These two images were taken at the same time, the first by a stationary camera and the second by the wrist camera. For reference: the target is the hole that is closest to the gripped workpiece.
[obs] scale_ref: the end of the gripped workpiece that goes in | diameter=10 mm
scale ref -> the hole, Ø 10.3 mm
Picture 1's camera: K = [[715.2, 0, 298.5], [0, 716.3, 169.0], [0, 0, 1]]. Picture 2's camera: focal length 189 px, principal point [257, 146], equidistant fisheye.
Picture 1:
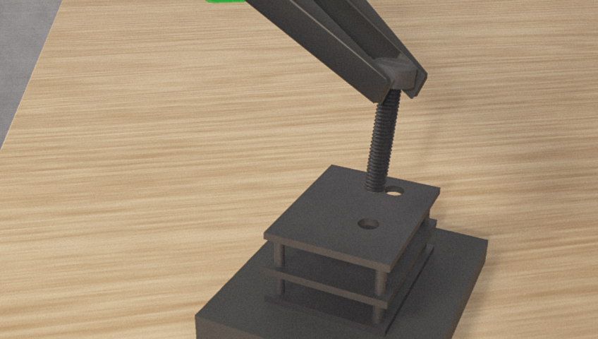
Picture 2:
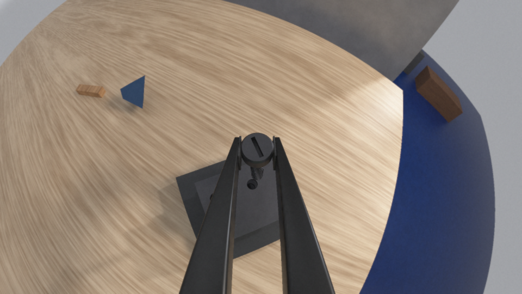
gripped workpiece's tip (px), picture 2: [257, 174]
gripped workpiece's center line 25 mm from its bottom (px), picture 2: [257, 165]
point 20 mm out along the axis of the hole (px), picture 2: [254, 179]
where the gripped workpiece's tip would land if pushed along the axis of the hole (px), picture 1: [371, 228]
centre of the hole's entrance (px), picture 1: [368, 223]
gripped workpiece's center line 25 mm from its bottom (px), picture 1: [382, 137]
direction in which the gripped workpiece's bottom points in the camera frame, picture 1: [-0.11, 0.92, 0.37]
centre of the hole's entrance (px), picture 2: [252, 184]
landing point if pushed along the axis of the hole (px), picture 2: [254, 180]

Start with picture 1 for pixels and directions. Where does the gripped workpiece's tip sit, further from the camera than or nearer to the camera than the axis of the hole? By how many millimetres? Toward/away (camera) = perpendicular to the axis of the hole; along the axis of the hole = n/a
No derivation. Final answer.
4 mm nearer

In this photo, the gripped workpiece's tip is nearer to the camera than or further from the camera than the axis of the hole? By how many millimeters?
4 mm nearer
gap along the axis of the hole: 20 mm

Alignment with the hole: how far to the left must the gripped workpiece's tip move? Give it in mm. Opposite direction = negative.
2

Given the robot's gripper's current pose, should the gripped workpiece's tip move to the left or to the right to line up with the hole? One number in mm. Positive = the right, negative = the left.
-2
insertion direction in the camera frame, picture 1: [-0.01, 0.90, 0.45]
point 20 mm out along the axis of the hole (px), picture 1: [370, 186]

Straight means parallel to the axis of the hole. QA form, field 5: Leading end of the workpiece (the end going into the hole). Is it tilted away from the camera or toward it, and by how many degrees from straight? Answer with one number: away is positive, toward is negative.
-5°
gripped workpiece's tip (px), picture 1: [374, 189]

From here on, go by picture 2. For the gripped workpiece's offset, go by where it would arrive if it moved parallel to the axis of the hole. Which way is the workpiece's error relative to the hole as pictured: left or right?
Right
